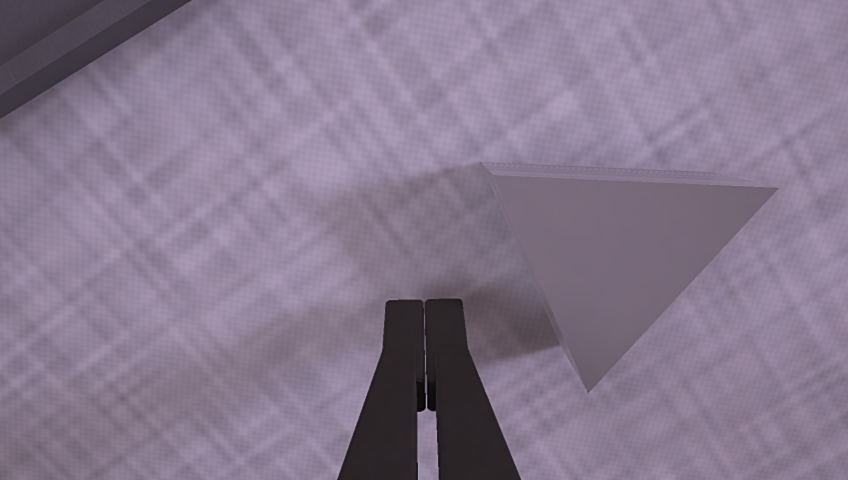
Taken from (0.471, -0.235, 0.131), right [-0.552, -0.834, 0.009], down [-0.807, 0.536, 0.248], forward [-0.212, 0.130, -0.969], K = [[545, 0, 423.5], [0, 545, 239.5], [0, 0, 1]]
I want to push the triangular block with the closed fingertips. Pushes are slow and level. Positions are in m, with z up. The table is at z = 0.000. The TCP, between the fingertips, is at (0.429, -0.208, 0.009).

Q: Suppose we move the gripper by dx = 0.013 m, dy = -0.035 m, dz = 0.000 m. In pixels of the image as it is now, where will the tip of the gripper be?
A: (523, 189)

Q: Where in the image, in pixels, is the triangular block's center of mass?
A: (600, 242)

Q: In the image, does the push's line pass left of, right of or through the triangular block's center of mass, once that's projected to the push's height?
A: Left of it

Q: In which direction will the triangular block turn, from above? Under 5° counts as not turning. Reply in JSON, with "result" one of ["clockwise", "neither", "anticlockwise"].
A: {"result": "clockwise"}
